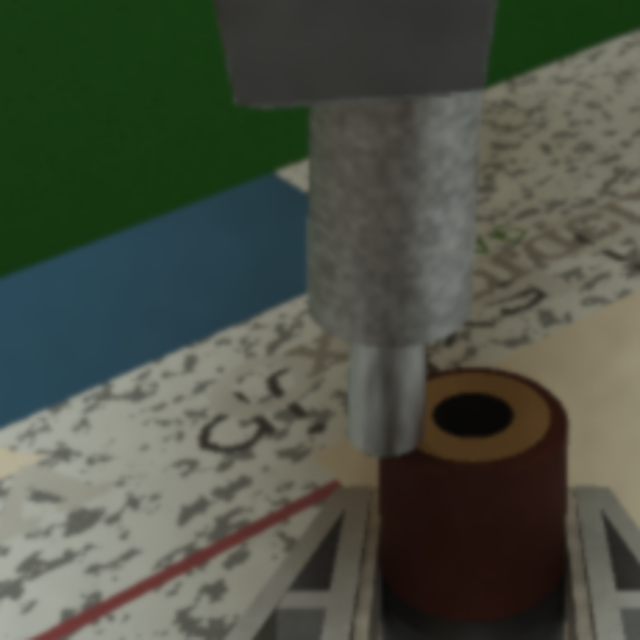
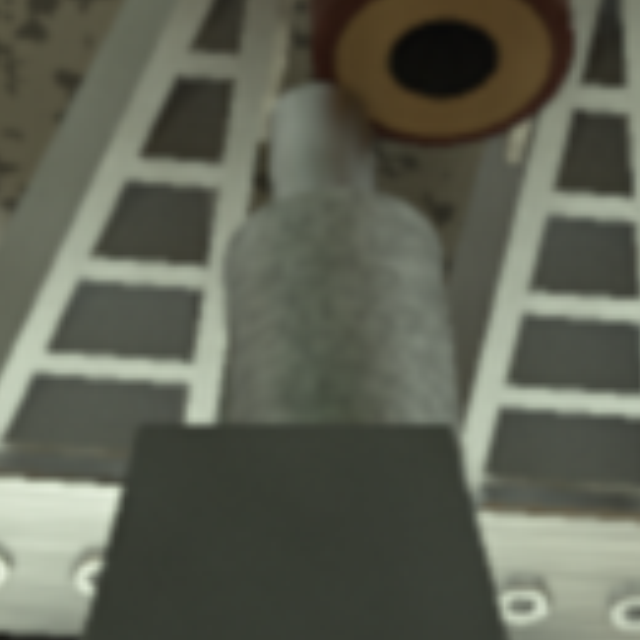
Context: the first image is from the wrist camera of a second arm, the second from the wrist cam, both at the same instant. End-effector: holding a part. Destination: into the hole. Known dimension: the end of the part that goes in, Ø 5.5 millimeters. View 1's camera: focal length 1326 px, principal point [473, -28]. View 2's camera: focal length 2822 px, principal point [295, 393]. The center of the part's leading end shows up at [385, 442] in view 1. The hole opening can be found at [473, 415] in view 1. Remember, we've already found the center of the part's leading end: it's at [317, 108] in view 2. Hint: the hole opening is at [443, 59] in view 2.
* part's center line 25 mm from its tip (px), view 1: [395, 114]
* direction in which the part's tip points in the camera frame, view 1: [-0.04, 0.96, 0.26]
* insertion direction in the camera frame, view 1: [0.00, 0.97, 0.25]
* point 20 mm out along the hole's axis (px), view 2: [464, 343]
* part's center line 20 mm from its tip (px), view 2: [343, 398]
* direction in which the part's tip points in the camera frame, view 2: [-0.06, -0.78, 0.62]
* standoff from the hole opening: 0 mm
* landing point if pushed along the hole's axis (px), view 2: [317, 103]
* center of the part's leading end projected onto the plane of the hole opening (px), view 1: [385, 447]
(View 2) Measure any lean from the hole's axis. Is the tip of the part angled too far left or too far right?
Too far left
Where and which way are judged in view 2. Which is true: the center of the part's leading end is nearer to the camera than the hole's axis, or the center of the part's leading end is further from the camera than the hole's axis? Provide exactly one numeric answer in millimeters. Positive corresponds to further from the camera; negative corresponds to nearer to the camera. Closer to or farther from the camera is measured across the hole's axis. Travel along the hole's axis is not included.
3
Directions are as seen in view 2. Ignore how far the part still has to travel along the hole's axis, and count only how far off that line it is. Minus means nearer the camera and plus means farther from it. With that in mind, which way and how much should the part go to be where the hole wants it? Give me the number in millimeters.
-3 mm
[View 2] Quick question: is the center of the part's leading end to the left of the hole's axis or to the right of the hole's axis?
left
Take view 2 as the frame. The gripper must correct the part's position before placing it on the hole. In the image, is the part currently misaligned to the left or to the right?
To the left
